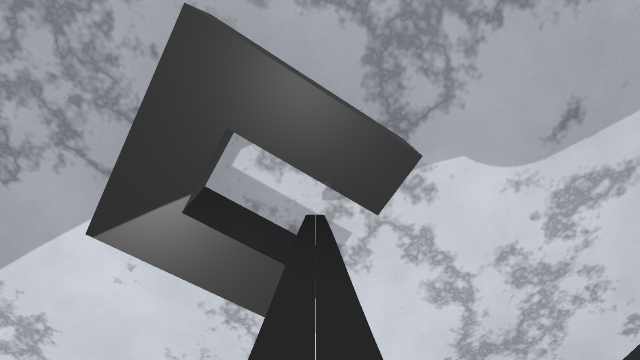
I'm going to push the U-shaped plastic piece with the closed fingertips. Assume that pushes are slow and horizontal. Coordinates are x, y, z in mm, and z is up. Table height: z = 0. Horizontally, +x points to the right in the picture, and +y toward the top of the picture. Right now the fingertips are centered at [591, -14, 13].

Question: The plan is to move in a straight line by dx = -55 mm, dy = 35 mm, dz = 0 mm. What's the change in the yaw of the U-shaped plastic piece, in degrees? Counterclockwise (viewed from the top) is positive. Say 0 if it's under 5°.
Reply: 0

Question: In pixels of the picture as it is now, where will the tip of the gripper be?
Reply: [179, 143]

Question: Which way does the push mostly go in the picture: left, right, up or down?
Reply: left
